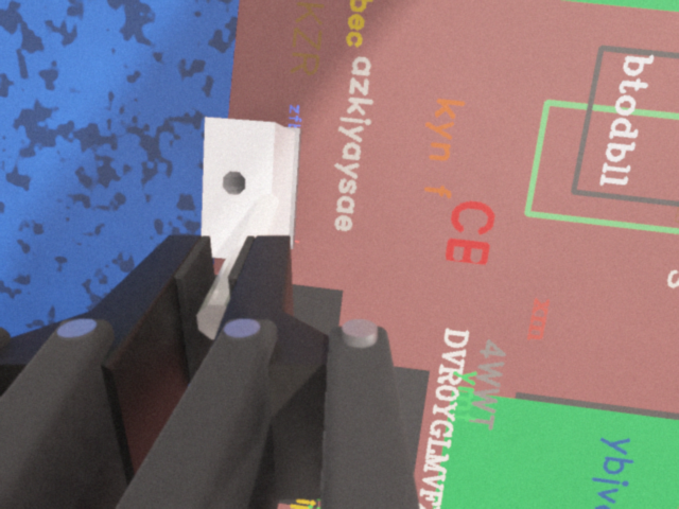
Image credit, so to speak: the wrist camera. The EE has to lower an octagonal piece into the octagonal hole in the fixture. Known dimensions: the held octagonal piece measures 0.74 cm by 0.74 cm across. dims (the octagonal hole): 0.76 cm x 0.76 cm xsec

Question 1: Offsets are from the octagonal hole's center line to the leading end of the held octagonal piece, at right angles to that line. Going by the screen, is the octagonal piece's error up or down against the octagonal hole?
The error is down on the screen.
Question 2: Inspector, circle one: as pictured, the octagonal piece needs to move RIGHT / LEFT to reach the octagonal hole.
Left
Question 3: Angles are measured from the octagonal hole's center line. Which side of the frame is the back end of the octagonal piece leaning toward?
Right
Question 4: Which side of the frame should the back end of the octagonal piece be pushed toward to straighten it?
Left
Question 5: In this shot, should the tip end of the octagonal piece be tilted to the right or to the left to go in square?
It should be tilted to the right.
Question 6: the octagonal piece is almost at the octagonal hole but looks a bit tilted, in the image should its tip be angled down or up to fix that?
its tip should be angled down.
